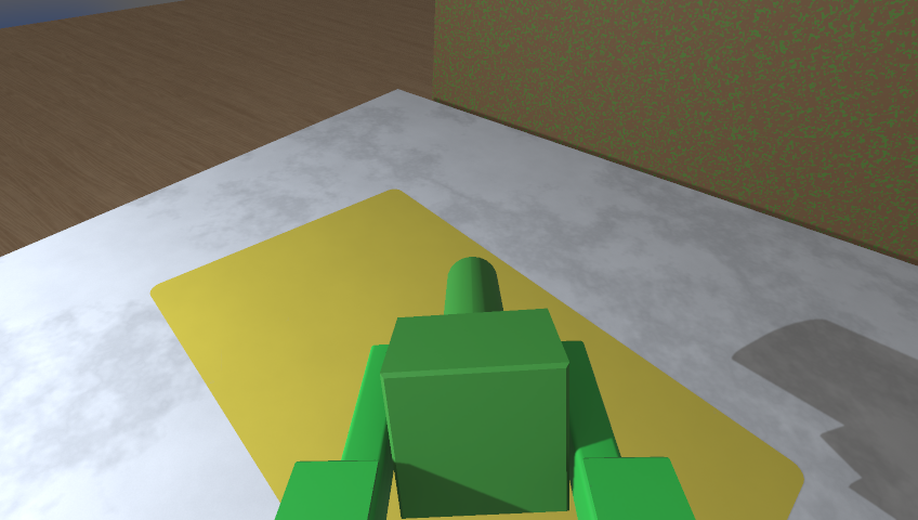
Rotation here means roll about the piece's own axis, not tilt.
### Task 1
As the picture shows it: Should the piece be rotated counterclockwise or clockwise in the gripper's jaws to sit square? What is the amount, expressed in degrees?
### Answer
2.2 degrees clockwise
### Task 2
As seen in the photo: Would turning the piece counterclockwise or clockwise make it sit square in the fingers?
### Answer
clockwise
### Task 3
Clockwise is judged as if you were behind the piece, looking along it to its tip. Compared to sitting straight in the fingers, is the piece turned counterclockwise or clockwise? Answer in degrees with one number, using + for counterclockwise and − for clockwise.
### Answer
2.2
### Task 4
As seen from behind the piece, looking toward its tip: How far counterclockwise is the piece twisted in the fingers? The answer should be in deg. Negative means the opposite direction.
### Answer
2.2
